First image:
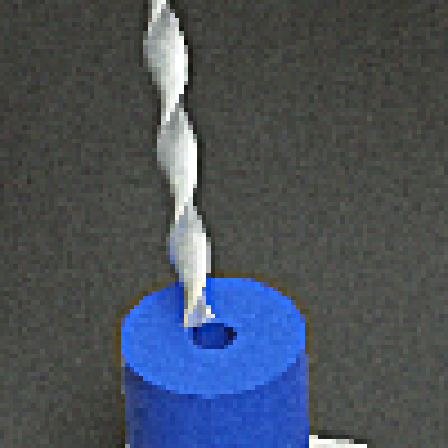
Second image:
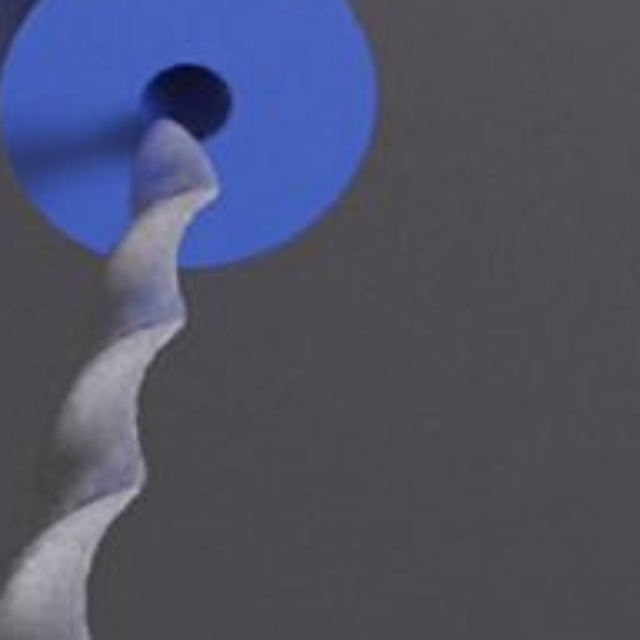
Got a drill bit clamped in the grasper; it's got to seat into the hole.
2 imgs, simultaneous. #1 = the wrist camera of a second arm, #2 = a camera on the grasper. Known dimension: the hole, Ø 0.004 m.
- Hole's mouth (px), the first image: (213, 334)
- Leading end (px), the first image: (196, 320)
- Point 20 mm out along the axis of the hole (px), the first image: (203, 165)
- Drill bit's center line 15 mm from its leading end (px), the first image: (178, 170)
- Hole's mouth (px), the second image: (185, 105)
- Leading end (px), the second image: (183, 152)
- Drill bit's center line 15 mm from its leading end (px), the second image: (123, 356)
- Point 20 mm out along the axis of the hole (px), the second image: (271, 385)
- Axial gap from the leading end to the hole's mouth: 1.7 mm
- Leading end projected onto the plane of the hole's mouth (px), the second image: (177, 132)
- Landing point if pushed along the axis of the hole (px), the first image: (197, 334)
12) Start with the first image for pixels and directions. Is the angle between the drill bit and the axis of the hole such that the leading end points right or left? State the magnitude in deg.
Right, 3 degrees
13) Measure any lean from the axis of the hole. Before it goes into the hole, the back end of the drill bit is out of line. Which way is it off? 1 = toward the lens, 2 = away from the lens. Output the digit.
2
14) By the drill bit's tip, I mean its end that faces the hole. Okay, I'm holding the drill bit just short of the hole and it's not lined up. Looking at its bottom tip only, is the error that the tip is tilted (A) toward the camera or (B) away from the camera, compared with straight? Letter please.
A
